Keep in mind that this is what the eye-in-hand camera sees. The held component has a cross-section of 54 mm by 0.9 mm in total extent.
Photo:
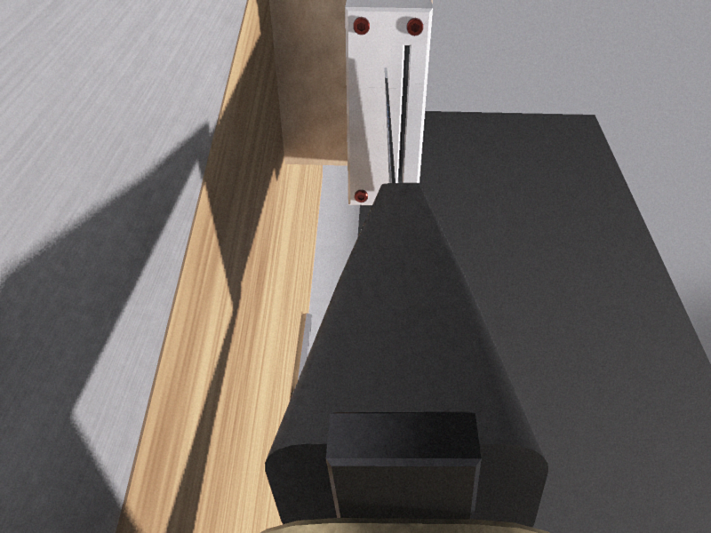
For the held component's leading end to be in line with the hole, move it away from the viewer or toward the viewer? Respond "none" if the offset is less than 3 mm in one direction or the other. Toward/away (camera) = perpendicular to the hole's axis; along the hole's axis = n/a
Toward
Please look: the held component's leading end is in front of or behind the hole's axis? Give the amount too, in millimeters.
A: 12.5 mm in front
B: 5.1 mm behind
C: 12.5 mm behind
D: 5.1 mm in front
B
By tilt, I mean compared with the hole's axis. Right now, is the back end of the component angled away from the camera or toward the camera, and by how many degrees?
Away from the camera, 1.8 degrees
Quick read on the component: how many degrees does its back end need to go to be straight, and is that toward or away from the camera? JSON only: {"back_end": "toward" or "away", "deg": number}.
{"back_end": "toward", "deg": 1.8}
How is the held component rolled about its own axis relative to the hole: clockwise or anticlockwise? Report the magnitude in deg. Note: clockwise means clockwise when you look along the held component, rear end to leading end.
Anticlockwise, 3.8°
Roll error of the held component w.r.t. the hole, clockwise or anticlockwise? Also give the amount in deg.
Anticlockwise, 3.8°
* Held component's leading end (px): (388, 137)
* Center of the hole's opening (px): (403, 120)
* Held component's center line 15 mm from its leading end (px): (389, 158)
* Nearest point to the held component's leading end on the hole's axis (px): (403, 124)
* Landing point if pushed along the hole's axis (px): (388, 132)
